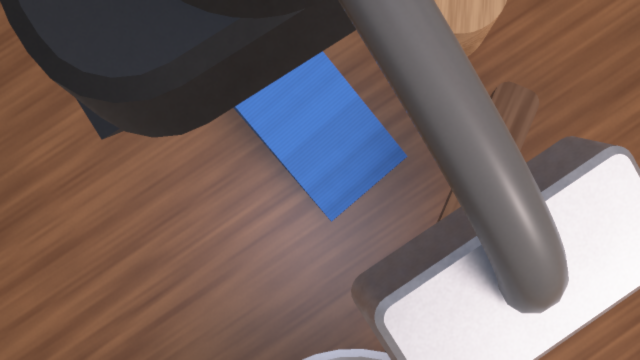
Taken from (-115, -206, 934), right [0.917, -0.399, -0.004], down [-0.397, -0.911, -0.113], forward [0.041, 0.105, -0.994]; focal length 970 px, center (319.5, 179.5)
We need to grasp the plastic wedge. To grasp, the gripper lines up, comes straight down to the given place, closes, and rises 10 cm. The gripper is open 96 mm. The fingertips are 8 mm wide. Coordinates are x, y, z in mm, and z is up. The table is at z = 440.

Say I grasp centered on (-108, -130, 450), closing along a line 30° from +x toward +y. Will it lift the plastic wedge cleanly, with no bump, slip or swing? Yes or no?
No
